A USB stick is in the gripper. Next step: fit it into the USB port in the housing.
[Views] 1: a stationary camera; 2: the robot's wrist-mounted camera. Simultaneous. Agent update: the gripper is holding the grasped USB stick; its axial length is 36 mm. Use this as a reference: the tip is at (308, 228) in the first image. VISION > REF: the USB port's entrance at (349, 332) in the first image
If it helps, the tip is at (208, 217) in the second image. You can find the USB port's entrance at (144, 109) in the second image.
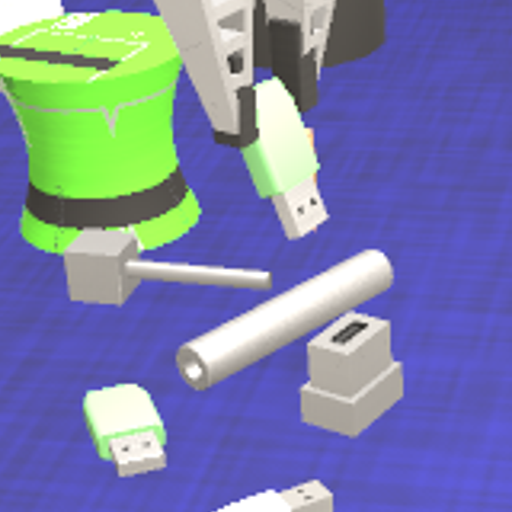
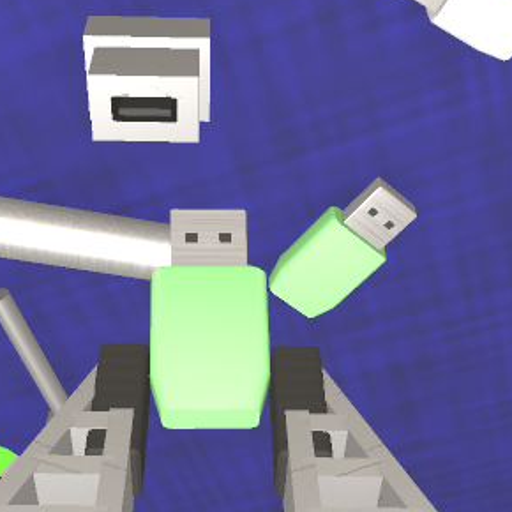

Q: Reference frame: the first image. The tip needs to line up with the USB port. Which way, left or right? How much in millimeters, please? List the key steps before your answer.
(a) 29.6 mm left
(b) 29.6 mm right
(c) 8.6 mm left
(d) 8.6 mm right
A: Tip at (308, 228), USB port at (349, 332)
Gap along the axis ≈ 34.3 mm
Pushed straight in, it lands at (316, 350)
Its miss has a component of 33.3 px left
Scale that way ≈ 3.86 px/mm
Offset = 33.3 / 3.86 = 8.6 mm
Answer: d
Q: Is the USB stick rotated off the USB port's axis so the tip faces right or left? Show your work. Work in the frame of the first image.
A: Tip at (308, 228)
30 mm back along its center line: (262, 113)
If it were straight, that would be at (300, 112)
The difference has a component of 38.7 px left
At about 4.22 px/mm, that's 38.7 / 4.22 = 9.2 mm
Its rear end leans asin(9.2 / 30) = 18° that way, so its tip points right
Answer: Right
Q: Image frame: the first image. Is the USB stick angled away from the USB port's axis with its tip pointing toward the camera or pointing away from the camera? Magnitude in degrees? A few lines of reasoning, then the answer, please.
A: If it were straight, the USB stick would be seen about 65° from end-on
It's seen about 77° from end-on
Its rear end leans 77 - 65 = 12° away from the camera, so its tip points toward the camera
Answer: Toward, 12°
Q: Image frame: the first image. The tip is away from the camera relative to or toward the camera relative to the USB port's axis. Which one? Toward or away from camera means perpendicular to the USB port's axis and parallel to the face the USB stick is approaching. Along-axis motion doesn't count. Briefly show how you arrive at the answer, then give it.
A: The first image: tip at (308, 228), USB port at (349, 332)
The second image: tip at (208, 217), USB port at (144, 109)
Let g be the gap along the axis, d the offset away from the first image's camera, and s the offset to the right in the first image
s ≈ -8.6 mm
In the first image it looks 25.9 mm out along the axis: 0.88 g + 0.48 d + 0.01 s = 25.9
In the second image it looks 12.3 mm across the axis (right is positive): -0.71 d - 0.71 s = 12.3
Solving: g = 34.3 mm, d = -8.7 mm
Answer: Toward
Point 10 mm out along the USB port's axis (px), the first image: (347, 298)
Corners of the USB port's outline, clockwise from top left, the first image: (328, 340), (354, 320), (369, 324), (343, 344)
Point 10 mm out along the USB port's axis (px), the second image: (141, 134)
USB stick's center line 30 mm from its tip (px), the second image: (210, 382)
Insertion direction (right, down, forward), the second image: [-0.01, -0.70, 0.72]
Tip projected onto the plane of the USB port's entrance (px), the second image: (209, 120)
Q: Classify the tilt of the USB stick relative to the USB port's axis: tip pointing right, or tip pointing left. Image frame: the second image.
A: Left
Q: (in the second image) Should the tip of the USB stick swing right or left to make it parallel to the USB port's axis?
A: Right
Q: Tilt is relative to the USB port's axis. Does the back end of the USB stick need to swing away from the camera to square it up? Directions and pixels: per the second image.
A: No
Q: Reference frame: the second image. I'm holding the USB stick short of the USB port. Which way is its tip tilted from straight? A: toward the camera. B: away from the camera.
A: A
